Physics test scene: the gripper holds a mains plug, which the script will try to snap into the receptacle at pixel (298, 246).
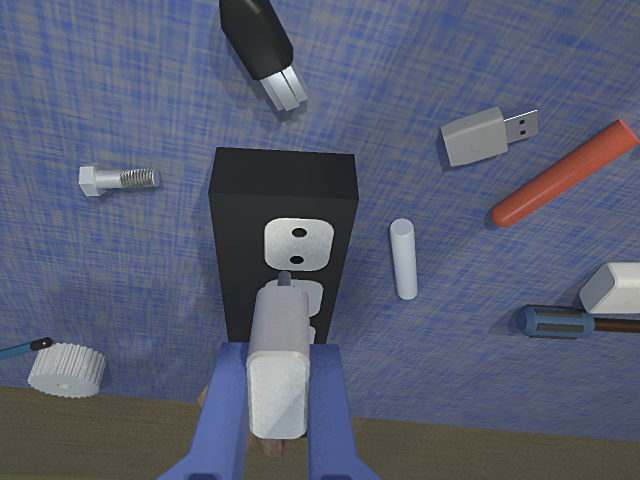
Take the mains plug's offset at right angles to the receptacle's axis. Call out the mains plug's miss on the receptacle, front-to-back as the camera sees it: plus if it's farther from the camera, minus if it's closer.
-15 mm

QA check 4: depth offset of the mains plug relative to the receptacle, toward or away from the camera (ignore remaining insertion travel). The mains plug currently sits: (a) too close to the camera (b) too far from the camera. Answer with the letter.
a

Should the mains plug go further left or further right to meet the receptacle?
right

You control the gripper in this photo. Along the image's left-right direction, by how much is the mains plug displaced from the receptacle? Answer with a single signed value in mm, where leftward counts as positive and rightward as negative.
+5 mm

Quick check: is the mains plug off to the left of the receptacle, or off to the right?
It's off to the left.

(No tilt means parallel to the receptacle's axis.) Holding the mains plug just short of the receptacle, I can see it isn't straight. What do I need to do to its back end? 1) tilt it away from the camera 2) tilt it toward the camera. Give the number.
1

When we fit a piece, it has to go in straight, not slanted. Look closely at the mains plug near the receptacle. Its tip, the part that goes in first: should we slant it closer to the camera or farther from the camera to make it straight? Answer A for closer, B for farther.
A
